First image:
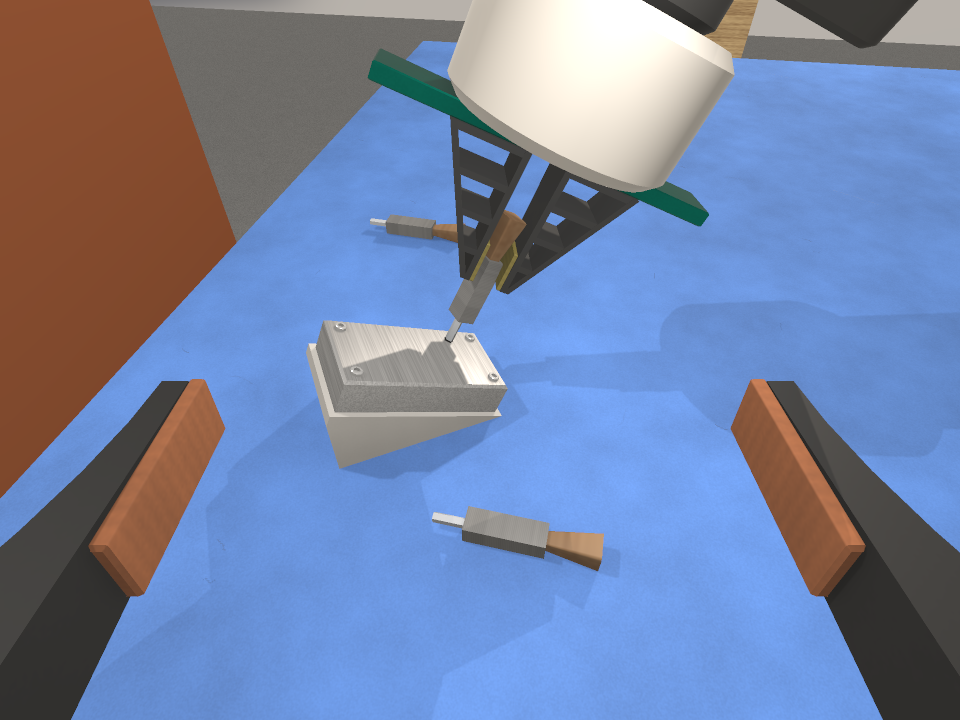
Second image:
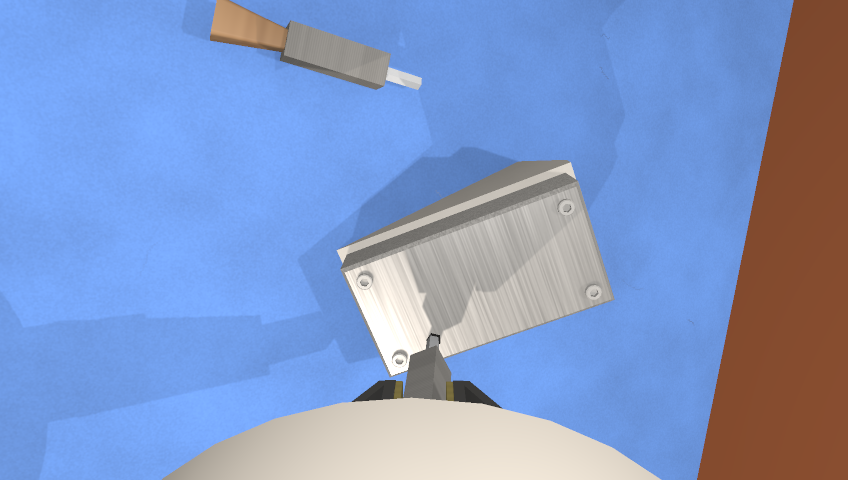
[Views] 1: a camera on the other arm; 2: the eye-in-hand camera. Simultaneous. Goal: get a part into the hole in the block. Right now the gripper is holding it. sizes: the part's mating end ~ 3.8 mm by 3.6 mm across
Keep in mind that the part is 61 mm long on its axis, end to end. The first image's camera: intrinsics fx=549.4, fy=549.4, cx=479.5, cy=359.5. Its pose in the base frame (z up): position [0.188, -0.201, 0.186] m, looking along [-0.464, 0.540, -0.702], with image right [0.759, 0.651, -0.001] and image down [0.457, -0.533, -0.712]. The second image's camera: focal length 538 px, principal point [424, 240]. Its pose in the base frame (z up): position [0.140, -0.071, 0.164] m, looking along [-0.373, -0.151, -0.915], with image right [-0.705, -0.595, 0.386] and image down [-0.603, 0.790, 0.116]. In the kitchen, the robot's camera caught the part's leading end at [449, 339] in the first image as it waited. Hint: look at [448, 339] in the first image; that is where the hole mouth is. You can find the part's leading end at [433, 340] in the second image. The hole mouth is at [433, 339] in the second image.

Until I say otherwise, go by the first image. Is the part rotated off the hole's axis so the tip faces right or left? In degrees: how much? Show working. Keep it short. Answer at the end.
Tip at [449, 339]
50 mm back along its center line: [500, 239]
If it were straight, that would be at [493, 240]
The difference has a component of 6.3 px right
At about 2.51 px/mm, that's 6.3 / 2.51 = 2.5 mm
Its rear end leans asin(2.5 / 50) = 3° that way, so its tip points left
Answer: left, 3°
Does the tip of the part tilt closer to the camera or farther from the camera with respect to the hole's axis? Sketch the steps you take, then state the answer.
If it were straight, the part would be seen about 59° from end-on
It's seen about 64° from end-on
Its rear end leans 64 - 59 = 5° farther from the camera, so its tip points closer to the camera
Answer: closer
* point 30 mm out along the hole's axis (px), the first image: [473, 283]
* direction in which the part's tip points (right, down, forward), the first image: [-0.44, 0.78, 0.44]
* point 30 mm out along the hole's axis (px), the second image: [436, 396]
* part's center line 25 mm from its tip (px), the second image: [427, 393]
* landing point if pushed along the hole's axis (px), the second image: [433, 340]
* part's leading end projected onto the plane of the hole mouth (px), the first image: [448, 339]
